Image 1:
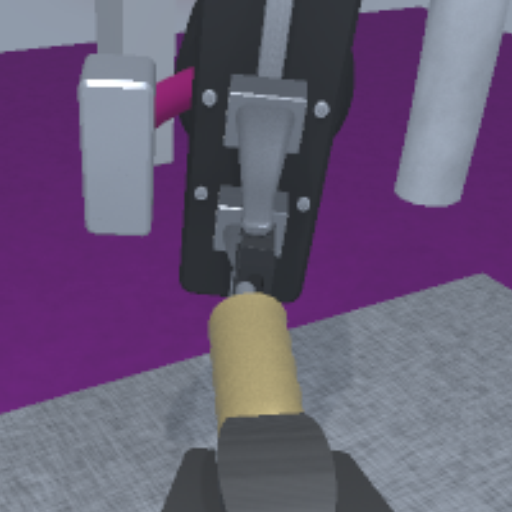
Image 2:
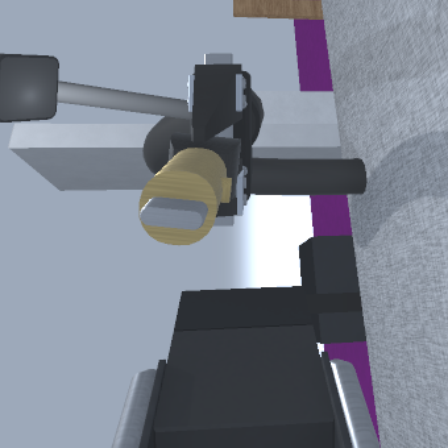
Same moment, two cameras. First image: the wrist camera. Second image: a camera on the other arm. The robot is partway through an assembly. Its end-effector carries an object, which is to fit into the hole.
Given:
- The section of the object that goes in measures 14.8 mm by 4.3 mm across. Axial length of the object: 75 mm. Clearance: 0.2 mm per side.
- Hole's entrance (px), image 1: x=252, y=297
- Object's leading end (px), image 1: x=244, y=307
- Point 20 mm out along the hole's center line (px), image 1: x=249, y=340
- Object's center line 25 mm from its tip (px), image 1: x=254, y=378
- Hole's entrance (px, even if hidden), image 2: x=243, y=315
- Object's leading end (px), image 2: x=171, y=218
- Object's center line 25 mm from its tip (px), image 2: x=188, y=189
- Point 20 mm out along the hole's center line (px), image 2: x=242, y=250
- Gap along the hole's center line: 29.6 mm
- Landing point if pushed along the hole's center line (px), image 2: x=143, y=302
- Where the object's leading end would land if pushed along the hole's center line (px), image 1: x=249, y=243
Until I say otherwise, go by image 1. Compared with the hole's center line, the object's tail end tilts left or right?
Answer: Right
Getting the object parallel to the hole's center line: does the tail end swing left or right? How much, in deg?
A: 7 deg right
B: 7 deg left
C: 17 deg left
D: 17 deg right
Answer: B
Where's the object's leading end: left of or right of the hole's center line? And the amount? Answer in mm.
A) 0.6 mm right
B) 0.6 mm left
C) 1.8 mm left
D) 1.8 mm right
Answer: C
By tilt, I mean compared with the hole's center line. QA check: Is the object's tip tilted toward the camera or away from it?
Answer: The tip is tilted 3° toward the camera.
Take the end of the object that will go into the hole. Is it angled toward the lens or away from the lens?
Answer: Toward the lens
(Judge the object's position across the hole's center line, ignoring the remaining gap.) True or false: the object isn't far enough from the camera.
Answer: True
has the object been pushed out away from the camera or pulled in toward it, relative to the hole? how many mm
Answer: pulled in toward the camera, 16.2 mm
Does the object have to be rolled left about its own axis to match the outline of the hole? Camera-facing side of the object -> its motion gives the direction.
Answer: No
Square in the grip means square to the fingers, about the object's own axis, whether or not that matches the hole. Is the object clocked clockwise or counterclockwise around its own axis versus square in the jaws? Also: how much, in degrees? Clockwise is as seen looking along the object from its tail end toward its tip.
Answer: Counterclockwise, 7 deg
